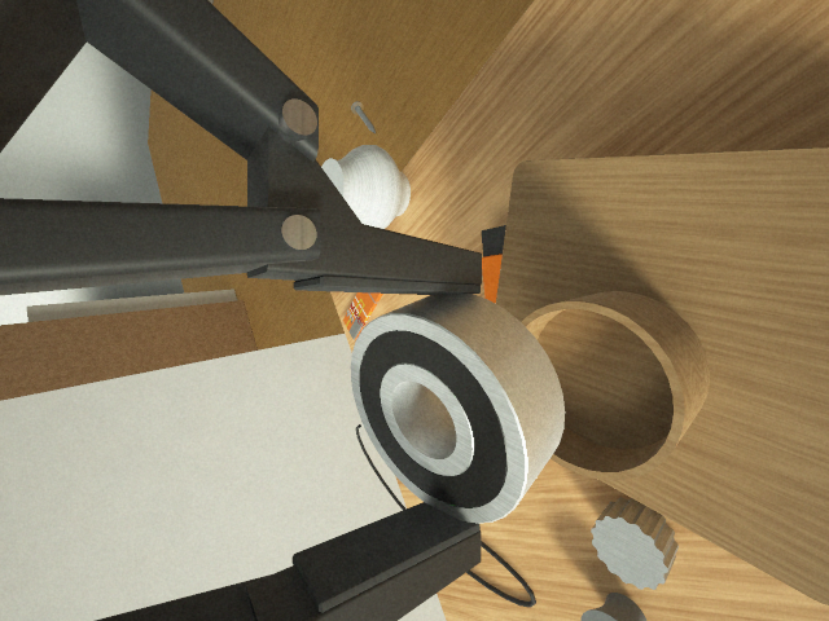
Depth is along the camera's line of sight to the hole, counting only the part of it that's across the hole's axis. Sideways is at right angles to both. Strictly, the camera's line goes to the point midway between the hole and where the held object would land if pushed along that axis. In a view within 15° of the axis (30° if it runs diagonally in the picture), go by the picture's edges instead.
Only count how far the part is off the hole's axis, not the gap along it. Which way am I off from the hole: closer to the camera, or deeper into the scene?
Deeper into the scene.

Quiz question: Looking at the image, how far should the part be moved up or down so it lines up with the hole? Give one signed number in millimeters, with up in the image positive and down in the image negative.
-12.9 mm

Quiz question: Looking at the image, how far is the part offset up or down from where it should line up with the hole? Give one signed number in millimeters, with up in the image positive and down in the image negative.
+12.9 mm

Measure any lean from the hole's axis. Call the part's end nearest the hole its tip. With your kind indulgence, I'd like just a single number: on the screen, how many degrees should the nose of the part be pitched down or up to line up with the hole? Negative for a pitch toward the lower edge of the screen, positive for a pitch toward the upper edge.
-10.4°

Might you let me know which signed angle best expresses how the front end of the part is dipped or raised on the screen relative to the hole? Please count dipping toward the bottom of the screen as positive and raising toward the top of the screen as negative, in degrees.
-10.4°

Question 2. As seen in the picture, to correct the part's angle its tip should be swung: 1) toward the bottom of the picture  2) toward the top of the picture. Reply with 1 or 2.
1
